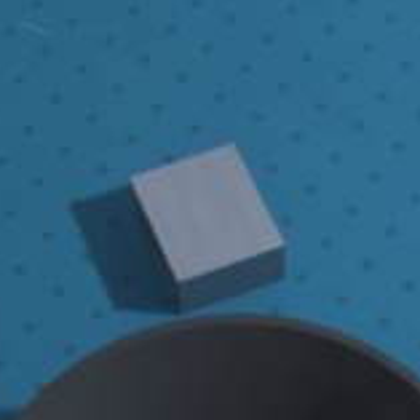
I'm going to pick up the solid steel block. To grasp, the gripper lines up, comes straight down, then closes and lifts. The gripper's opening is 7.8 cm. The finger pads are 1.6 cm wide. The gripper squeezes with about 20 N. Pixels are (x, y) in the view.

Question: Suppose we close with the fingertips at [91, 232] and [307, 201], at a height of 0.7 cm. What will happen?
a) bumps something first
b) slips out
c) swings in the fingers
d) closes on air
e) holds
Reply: e
